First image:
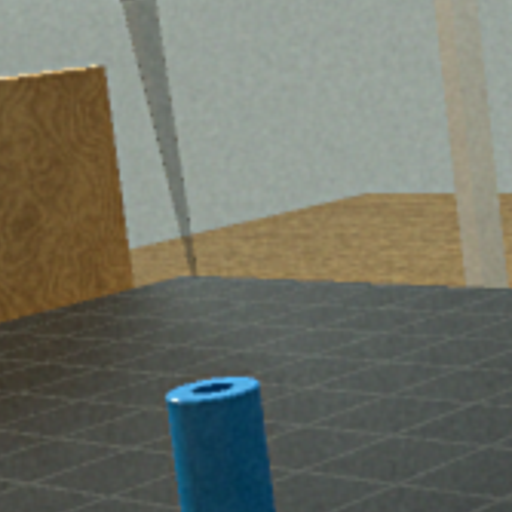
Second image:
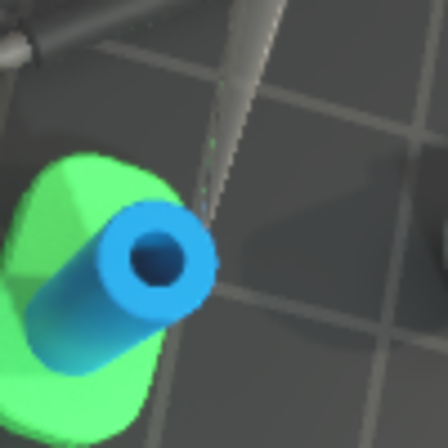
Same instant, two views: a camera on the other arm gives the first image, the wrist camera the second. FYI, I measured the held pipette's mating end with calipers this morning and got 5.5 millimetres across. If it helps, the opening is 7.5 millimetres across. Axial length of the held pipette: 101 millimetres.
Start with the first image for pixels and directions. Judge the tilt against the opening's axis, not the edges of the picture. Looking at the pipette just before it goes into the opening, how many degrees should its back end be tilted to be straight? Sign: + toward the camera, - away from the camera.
-18°

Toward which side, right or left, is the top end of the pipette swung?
left
